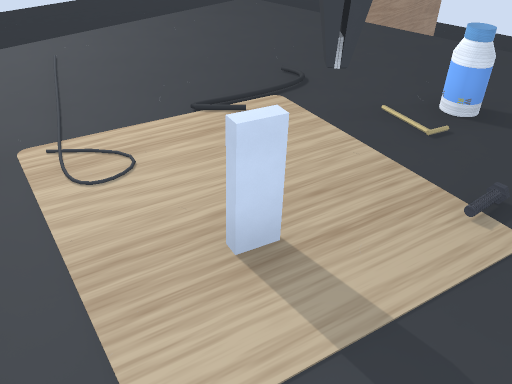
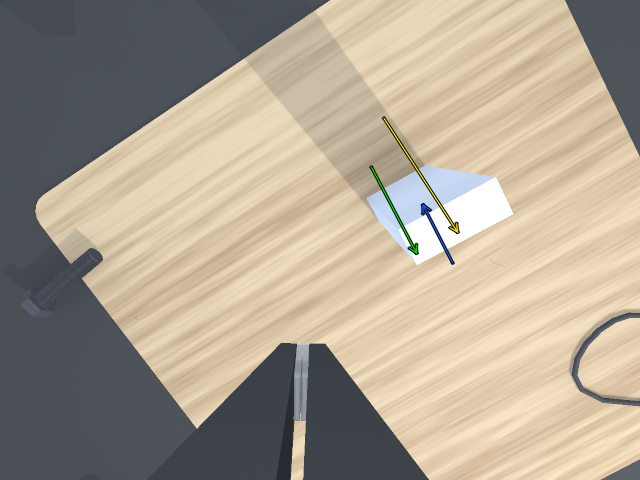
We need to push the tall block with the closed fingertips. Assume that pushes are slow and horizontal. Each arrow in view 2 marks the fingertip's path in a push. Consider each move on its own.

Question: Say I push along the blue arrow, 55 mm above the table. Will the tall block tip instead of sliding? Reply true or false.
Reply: true

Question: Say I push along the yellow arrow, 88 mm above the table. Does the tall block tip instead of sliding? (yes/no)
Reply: yes
